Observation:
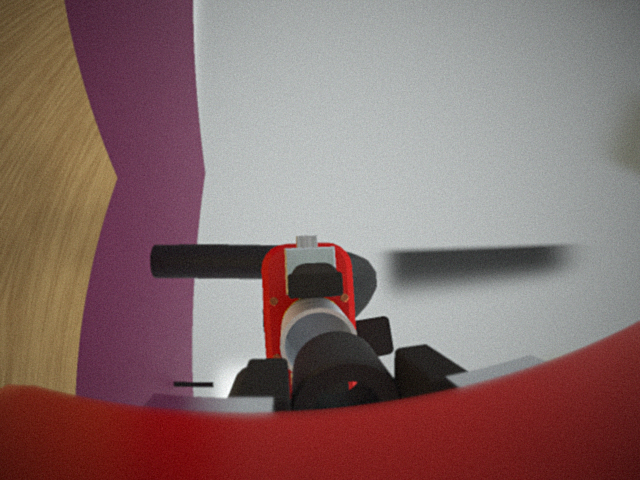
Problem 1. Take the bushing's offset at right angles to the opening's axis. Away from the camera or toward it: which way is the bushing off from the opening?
away
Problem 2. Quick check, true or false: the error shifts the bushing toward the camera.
False
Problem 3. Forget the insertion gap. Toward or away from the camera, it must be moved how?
Toward the camera
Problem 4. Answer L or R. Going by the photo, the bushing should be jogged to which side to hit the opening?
L
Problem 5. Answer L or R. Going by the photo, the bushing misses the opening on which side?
R
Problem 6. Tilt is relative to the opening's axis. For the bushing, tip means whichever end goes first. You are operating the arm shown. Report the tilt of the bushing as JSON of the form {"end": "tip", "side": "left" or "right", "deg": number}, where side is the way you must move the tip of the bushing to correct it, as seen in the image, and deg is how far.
{"end": "tip", "side": "left", "deg": 2}
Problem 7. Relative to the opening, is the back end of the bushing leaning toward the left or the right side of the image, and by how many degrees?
Toward the left side, 2 degrees
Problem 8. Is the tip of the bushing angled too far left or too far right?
Too far right
